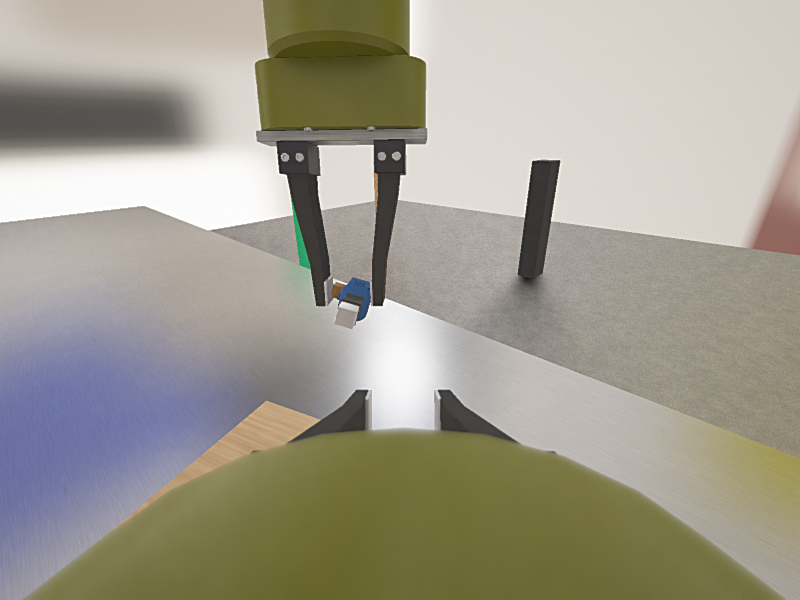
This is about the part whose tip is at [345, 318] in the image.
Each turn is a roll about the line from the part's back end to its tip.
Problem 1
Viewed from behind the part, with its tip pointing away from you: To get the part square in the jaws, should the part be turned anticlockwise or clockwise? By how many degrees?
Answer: clockwise, 16°
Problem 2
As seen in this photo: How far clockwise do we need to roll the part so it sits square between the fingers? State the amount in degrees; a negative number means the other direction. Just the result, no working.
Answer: -16
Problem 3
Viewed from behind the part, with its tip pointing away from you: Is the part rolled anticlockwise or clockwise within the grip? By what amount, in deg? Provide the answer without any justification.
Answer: anticlockwise, 16°
